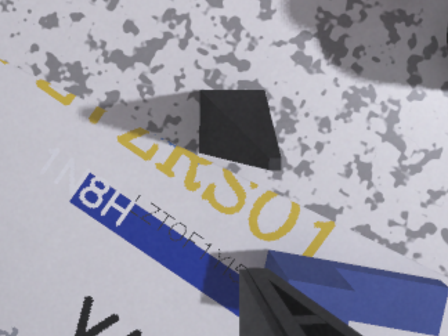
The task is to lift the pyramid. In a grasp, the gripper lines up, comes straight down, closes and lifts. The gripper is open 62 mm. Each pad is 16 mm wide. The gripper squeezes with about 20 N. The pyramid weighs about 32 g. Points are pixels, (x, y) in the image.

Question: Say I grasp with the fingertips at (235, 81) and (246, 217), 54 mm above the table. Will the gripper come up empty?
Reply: No
